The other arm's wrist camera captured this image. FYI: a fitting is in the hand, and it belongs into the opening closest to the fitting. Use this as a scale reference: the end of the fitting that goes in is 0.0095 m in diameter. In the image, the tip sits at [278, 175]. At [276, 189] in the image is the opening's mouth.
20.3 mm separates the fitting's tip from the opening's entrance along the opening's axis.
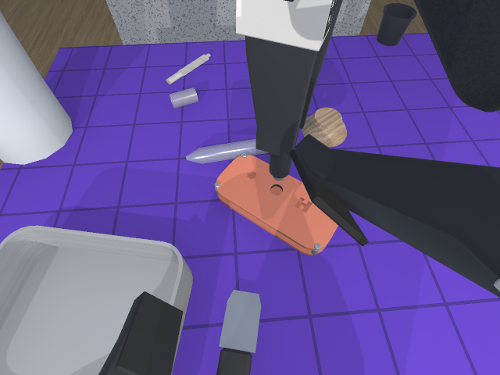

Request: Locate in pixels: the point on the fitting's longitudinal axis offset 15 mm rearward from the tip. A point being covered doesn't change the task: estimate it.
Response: [279, 166]

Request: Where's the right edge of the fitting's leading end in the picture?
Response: [284, 176]

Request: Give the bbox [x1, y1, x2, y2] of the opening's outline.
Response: [270, 184, 282, 194]

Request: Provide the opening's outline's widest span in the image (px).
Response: 12 px

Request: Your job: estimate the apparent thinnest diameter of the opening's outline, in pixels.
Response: 10 px

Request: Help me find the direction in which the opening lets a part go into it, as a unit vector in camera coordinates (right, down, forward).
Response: [-0.01, 0.53, 0.84]

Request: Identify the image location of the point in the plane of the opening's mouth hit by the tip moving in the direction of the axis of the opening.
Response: [276, 189]

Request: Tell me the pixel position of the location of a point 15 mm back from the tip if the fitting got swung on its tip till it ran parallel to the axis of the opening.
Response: [280, 164]

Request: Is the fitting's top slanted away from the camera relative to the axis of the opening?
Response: no

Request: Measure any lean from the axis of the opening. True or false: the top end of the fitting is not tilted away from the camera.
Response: True
